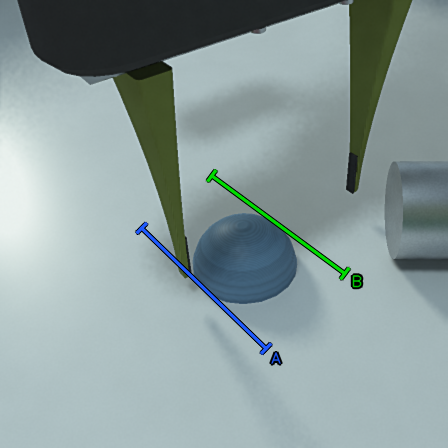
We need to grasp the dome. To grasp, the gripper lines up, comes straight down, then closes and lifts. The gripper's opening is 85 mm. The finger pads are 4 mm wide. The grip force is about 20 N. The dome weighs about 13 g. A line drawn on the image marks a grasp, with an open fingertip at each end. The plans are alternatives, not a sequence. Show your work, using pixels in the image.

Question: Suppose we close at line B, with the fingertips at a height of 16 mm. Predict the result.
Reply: Open fingertips: (211, 175) and (344, 273)
Way in: clear.
The fingers overlap it by 1 mm from their tips.
They meet a corner or a slope.
That's too steep for friction to hold.
Answer: It slips out as the fingers close.

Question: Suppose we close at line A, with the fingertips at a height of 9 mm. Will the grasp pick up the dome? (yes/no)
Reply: Open fingertips: (141, 228) and (266, 348)
Way in: clear.
Between the pads: nothing. They close 4 mm to the side of it.
Answer: no
